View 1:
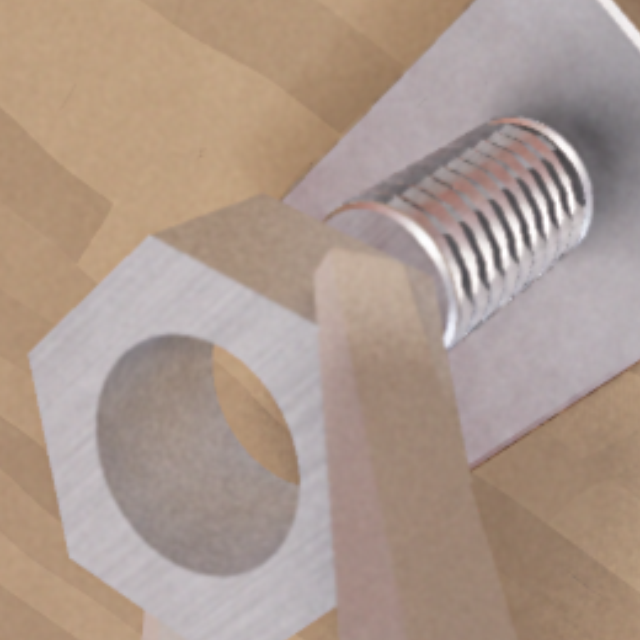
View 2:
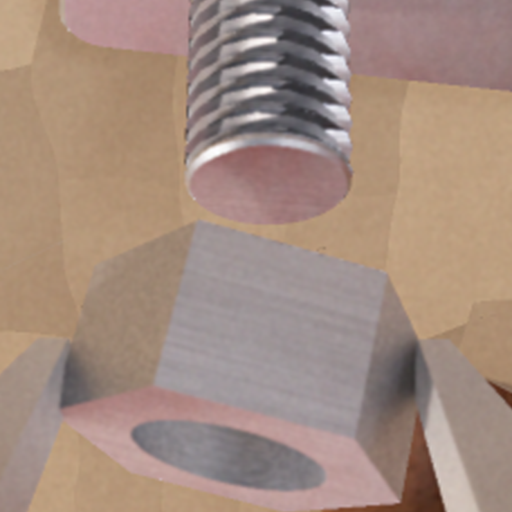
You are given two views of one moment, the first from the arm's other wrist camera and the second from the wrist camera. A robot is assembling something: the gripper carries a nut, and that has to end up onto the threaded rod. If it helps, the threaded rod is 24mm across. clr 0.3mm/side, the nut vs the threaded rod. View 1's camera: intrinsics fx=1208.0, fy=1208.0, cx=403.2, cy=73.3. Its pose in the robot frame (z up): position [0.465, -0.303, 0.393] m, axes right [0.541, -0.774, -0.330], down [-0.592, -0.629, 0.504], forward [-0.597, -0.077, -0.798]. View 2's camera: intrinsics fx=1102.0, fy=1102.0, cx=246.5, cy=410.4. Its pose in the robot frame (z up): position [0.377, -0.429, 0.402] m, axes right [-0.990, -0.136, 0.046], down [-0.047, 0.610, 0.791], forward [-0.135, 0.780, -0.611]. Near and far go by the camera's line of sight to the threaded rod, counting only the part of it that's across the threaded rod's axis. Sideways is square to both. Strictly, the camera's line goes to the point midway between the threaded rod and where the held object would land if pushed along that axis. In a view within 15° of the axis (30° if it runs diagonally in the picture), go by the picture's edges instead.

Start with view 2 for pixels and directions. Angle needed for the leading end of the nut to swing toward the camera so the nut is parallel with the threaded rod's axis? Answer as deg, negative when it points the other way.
+1
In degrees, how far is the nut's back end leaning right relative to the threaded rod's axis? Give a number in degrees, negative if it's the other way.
-12
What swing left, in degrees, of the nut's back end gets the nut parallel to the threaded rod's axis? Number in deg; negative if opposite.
-12
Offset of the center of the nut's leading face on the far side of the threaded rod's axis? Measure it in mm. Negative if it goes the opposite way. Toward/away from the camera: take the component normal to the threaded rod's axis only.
-4
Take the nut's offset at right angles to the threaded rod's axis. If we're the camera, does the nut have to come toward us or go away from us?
away from us
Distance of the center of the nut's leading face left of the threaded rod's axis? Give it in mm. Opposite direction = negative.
+1
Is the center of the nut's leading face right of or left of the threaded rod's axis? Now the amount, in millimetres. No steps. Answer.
1 mm left
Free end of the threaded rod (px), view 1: (377, 289)
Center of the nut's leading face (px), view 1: (302, 383)
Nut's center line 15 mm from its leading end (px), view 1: (224, 434)
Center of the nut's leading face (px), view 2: (263, 309)
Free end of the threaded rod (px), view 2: (268, 187)
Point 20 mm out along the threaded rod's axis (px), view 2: (267, 321)
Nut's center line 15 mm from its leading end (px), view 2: (237, 417)
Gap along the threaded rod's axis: 20 mm
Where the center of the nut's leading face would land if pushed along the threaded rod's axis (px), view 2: (264, 171)
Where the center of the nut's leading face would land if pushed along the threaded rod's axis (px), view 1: (402, 310)
